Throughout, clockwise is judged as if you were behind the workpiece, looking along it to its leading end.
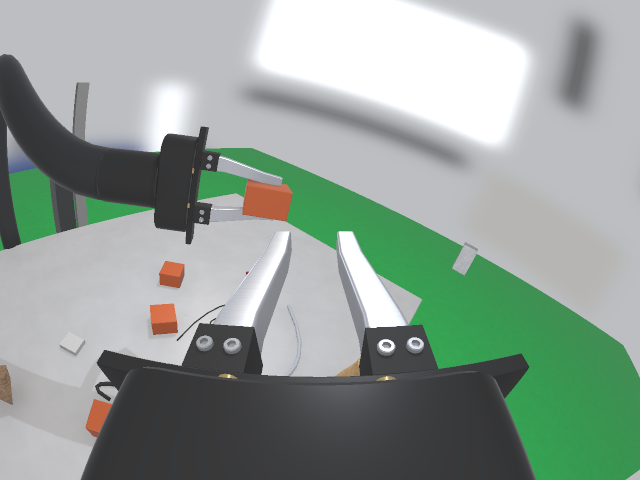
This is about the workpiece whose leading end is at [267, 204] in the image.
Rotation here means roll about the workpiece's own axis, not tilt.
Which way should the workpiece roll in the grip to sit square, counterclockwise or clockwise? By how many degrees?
0°

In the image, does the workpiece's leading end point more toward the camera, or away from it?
Toward
